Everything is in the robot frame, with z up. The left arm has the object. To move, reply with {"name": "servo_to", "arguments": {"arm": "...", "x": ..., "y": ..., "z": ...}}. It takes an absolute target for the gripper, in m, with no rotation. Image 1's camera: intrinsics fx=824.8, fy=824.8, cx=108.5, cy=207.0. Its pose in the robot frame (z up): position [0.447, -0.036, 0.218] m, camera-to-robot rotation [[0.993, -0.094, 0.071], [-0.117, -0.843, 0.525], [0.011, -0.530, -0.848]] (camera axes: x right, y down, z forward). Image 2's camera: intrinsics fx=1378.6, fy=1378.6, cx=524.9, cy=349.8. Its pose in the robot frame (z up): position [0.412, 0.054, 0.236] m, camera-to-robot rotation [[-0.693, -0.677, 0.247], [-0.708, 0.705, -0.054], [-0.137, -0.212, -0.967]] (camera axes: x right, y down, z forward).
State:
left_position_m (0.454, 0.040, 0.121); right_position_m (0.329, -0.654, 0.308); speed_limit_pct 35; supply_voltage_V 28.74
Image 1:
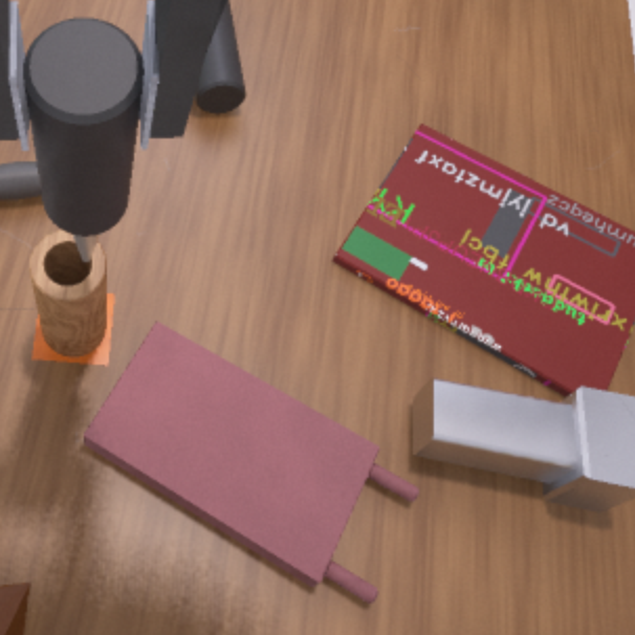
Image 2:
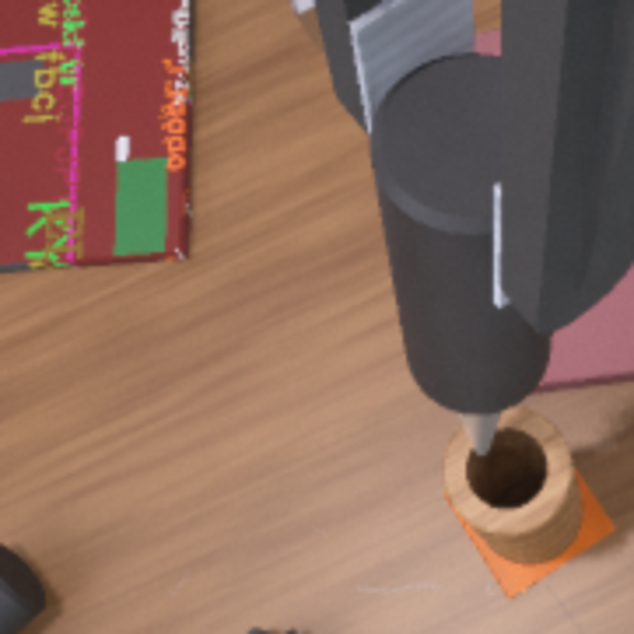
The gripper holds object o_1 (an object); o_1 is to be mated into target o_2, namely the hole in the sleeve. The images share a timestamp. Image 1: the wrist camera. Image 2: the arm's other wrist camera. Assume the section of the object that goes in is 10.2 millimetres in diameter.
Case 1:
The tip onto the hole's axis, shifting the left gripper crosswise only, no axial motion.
{"name": "servo_to", "arguments": {"arm": "left", "x": 0.449, "y": 0.039, "z": 0.121}}
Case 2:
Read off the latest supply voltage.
28.74 V
